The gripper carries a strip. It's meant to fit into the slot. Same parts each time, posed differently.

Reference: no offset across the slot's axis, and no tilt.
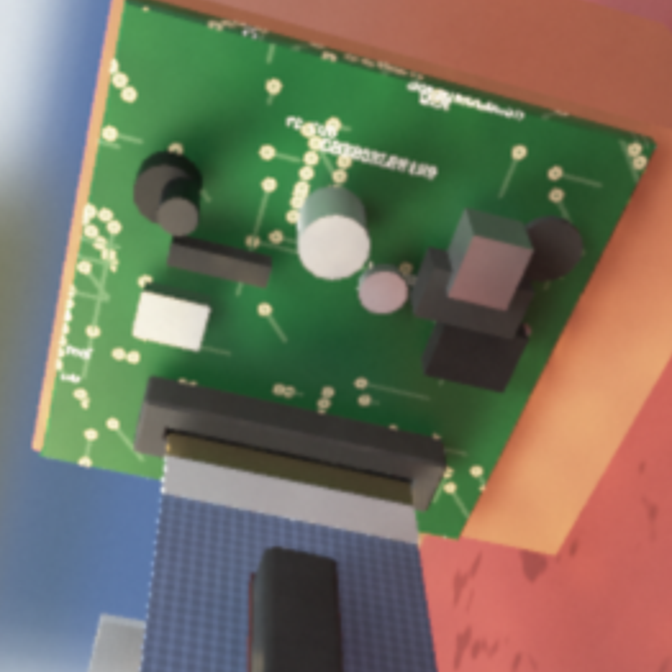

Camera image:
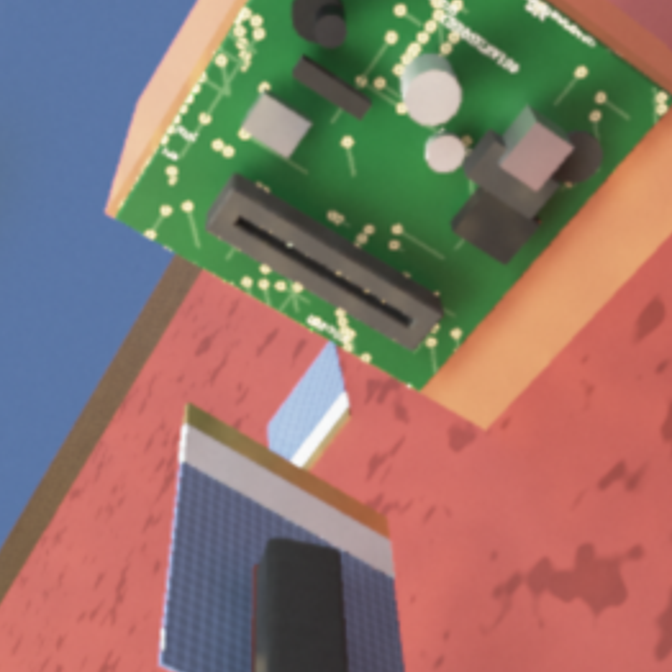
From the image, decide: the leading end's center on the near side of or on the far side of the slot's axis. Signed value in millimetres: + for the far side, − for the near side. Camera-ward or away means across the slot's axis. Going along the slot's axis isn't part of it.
+4
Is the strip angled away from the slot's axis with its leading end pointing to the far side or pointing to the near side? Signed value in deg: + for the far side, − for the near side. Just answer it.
-1
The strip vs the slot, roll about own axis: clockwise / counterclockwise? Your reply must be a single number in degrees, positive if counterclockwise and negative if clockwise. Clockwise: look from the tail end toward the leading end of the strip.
-4
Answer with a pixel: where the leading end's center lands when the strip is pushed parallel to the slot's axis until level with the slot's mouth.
(289, 304)

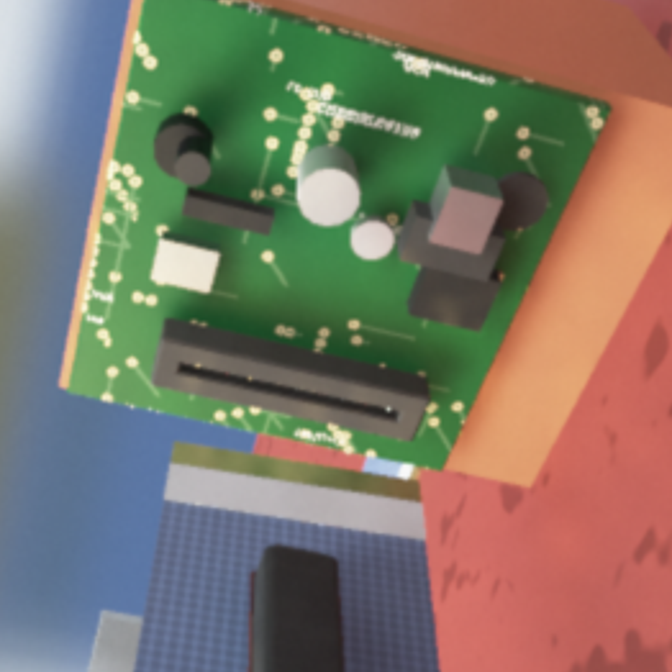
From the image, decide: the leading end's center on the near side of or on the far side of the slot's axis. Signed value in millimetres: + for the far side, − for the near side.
-3
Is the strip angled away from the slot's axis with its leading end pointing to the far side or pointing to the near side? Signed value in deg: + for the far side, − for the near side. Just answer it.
+1
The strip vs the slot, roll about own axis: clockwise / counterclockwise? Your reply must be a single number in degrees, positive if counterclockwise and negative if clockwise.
+5
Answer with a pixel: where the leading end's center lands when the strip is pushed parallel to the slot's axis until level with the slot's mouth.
(295, 375)

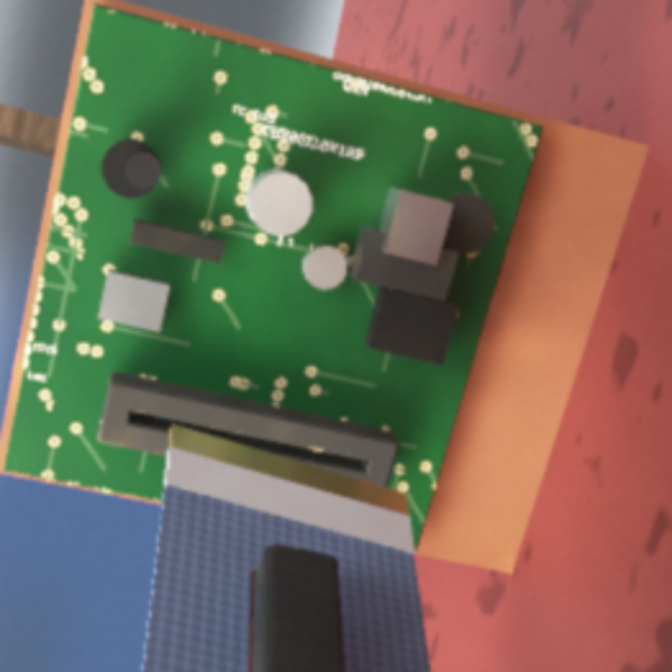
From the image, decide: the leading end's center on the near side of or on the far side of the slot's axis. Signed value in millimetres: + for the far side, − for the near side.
+2
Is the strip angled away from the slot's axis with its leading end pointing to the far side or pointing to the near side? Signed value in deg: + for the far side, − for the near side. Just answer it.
-19
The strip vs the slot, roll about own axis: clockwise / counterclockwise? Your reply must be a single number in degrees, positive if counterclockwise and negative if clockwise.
-6
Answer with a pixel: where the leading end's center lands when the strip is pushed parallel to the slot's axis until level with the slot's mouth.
(285, 445)

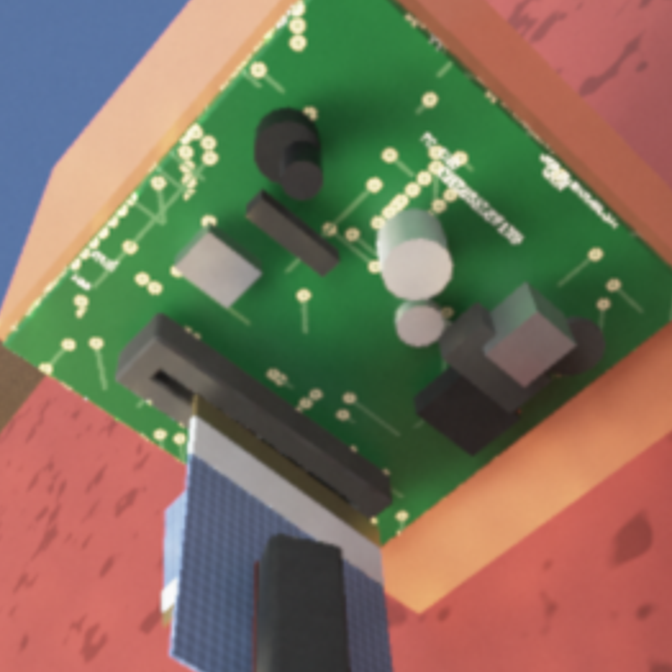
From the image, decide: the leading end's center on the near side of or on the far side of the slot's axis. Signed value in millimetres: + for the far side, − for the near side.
+3
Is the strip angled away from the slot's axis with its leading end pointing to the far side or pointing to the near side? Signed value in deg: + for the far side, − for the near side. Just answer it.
0
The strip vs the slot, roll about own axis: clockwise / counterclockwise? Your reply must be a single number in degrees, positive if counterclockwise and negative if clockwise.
-2
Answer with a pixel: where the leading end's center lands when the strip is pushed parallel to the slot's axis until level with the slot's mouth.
(290, 463)

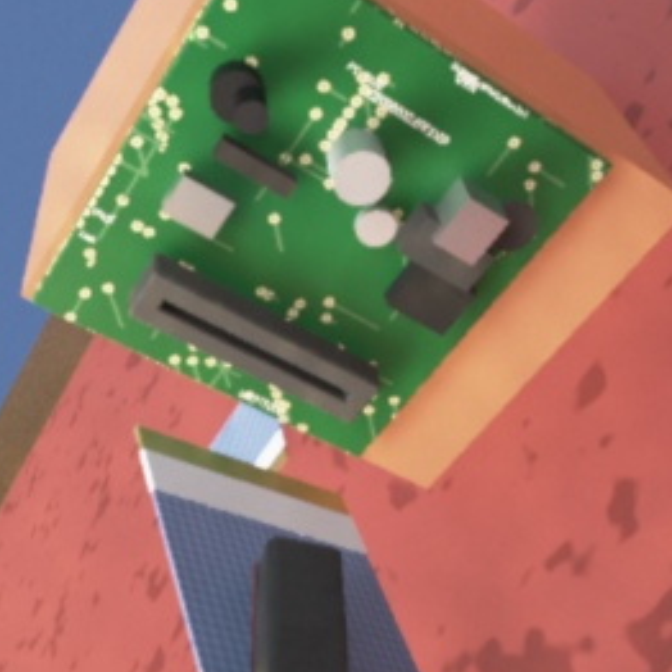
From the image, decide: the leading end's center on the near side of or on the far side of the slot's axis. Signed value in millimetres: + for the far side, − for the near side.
-2
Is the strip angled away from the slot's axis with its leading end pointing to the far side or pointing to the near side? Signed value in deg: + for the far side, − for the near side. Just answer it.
-3
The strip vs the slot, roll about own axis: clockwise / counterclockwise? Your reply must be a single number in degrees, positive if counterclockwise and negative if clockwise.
-1
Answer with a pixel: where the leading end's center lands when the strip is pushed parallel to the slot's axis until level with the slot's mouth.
(235, 341)

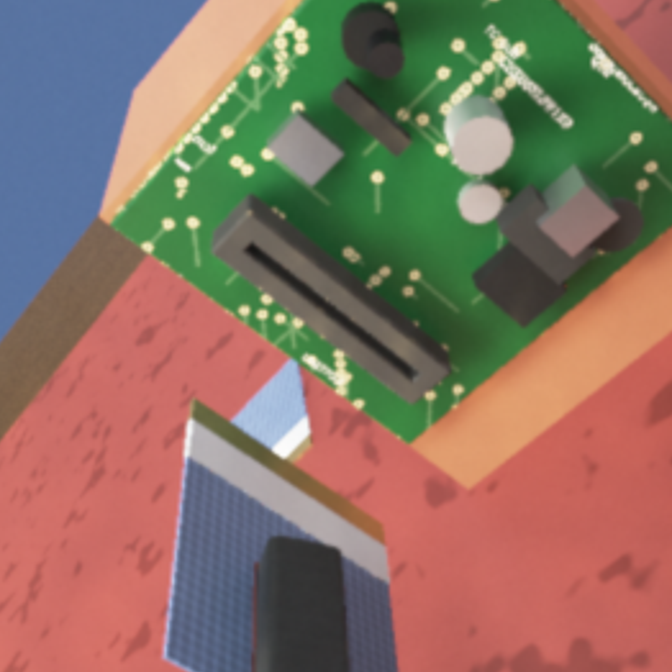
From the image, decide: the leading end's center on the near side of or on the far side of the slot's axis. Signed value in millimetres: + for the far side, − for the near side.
+6
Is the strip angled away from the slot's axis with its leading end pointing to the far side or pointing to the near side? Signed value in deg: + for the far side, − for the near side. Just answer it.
0
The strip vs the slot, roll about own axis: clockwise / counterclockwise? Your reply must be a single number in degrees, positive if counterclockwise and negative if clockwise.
+1
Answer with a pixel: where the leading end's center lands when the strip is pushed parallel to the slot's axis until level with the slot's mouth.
(289, 355)

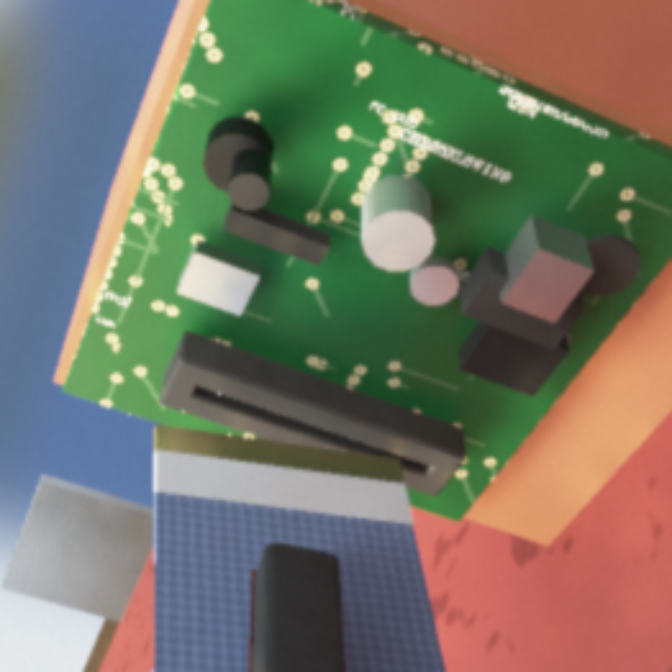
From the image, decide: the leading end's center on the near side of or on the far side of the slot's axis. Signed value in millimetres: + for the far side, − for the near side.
0
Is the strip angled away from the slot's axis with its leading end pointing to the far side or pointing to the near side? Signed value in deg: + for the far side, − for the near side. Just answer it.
0
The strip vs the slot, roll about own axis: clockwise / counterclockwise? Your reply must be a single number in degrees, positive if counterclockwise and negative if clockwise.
+8
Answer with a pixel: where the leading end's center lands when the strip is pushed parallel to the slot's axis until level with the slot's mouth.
(281, 428)
